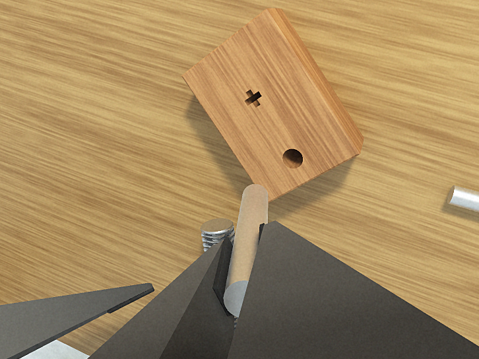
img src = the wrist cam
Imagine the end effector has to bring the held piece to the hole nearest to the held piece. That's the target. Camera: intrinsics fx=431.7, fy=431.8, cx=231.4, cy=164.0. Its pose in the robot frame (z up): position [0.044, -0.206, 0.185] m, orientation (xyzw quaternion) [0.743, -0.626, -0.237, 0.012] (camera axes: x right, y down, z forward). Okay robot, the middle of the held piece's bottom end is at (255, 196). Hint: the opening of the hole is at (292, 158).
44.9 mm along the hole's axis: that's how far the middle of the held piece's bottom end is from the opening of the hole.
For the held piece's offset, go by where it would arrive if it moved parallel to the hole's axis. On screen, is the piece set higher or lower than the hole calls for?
higher

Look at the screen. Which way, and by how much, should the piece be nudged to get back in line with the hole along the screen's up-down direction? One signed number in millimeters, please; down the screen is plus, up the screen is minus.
+2.1 mm

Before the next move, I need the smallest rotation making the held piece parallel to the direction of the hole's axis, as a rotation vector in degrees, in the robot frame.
[-14, -6, 0]

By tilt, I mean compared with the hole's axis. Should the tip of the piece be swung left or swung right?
It should be swung right.

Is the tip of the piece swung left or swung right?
It's swung left.

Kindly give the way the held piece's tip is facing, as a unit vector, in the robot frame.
[-0.10, 0.25, -0.96]

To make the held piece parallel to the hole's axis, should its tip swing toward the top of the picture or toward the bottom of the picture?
up

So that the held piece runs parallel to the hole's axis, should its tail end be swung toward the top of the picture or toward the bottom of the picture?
down

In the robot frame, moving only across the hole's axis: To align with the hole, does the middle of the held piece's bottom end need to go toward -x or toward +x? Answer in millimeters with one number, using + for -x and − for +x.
+1.9
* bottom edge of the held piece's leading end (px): (255, 208)
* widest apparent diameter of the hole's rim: 21 px
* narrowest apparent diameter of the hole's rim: 19 px
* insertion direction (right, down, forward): [0.34, -0.32, 0.89]
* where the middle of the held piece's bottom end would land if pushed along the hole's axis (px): (288, 153)
